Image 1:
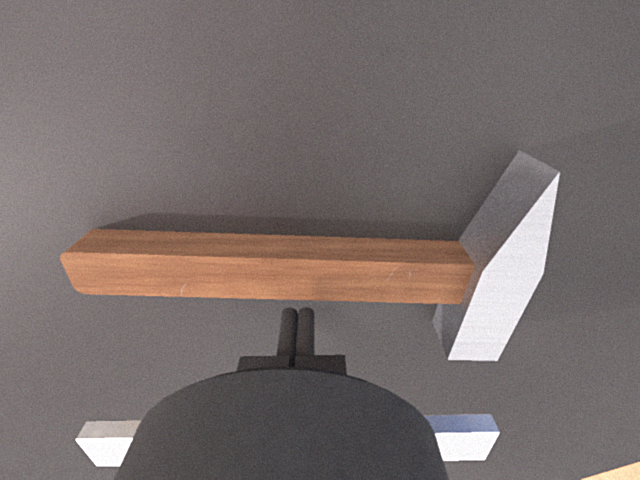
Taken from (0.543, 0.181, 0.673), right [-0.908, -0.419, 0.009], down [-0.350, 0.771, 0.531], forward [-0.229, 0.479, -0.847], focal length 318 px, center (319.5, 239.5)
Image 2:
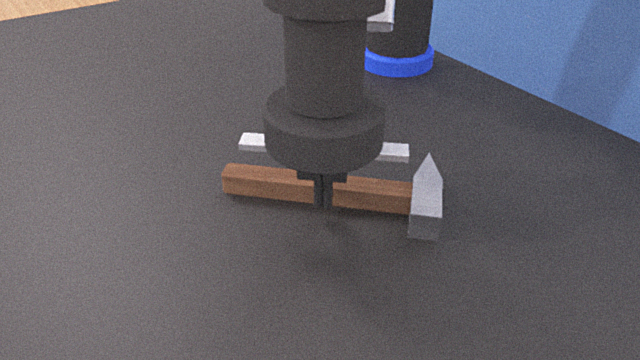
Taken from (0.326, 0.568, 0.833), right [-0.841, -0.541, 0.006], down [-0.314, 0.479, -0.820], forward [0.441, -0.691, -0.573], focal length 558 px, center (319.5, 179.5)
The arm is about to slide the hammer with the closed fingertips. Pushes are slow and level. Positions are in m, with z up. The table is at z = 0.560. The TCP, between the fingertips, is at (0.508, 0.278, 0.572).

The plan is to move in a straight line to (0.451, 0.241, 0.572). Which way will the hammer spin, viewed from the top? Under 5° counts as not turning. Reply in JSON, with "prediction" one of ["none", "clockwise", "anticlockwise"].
{"prediction": "none"}
